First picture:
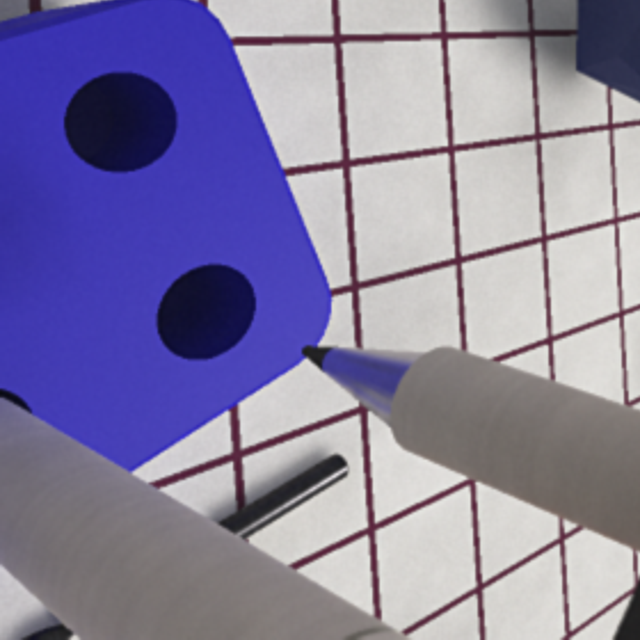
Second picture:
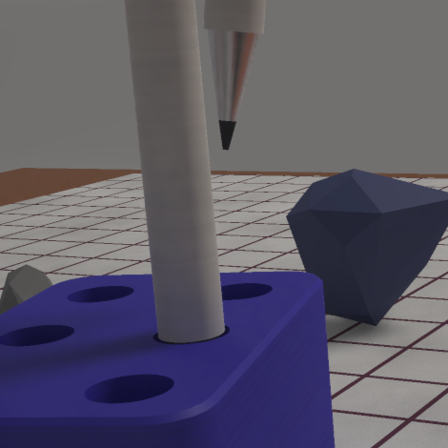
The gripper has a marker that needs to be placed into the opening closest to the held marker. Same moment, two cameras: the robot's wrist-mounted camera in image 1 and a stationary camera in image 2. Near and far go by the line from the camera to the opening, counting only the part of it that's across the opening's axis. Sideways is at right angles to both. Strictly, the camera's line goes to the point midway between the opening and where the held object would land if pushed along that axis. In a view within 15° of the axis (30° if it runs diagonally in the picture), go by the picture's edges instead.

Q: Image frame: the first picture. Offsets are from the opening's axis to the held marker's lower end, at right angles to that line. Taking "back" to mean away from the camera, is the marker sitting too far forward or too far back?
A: too far forward
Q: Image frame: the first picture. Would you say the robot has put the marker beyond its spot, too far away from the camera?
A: No
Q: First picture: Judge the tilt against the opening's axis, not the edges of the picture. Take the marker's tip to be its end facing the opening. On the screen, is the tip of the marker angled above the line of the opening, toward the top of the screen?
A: Yes
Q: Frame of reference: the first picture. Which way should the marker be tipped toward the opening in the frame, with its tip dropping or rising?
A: dropping
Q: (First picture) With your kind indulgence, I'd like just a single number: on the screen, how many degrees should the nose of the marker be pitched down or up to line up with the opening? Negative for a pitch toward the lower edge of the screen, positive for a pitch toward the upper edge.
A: -2°
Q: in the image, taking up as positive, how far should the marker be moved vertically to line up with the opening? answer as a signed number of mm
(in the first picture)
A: +1 mm
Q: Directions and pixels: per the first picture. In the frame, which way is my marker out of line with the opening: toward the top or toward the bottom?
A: bottom
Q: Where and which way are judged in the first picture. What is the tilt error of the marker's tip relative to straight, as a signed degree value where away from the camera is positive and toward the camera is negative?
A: -8°
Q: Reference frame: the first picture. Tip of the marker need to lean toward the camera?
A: No
